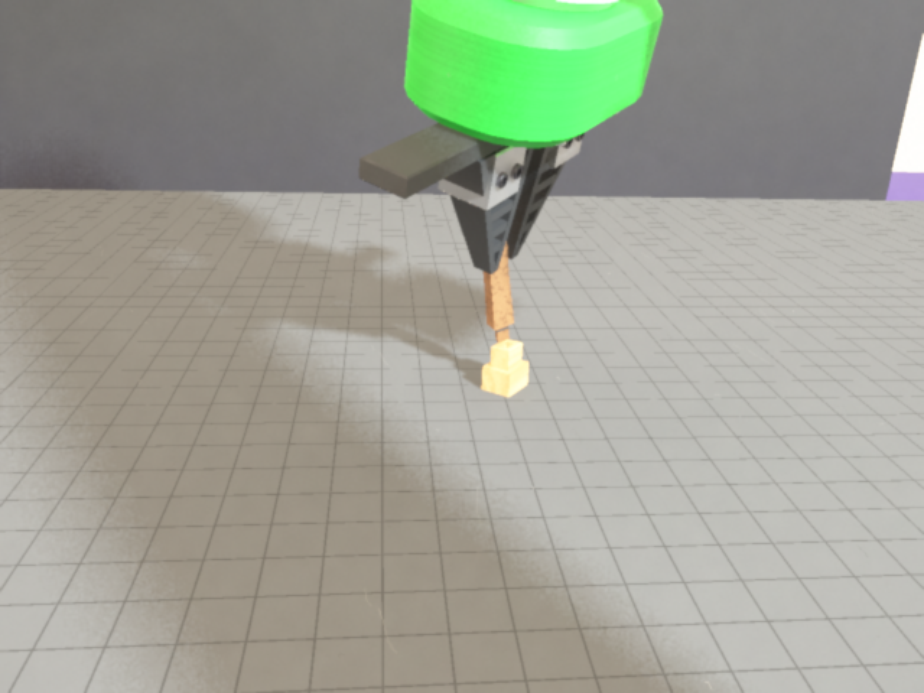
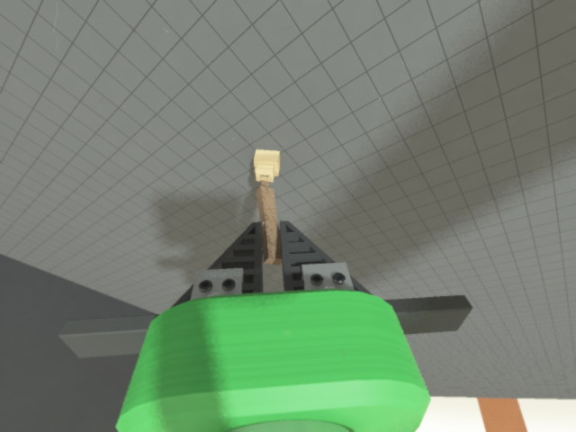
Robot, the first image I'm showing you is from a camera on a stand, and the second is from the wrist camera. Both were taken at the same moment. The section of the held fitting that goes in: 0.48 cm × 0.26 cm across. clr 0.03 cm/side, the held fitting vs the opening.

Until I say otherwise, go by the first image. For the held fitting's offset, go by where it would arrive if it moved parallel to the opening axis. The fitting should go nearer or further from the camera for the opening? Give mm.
Nearer, 1 mm.

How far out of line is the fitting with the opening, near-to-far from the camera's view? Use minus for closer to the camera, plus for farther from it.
+1 mm

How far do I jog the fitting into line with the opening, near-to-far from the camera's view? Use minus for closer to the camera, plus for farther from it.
-1 mm

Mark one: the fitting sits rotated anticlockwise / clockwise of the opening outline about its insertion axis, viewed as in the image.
clockwise

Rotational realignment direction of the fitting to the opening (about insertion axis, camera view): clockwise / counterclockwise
counterclockwise

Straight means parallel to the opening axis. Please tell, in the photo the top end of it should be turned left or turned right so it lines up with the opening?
right

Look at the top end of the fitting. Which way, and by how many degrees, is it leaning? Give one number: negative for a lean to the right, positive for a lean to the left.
+7°

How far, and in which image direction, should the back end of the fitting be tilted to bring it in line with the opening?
7° to the right

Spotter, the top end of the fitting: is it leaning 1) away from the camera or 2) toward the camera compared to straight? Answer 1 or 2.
2

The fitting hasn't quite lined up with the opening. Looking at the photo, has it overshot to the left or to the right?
It has overshot to the left.

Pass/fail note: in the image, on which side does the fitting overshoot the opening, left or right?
Left

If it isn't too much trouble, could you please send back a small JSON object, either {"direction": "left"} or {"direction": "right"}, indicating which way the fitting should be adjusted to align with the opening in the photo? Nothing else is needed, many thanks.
{"direction": "right"}
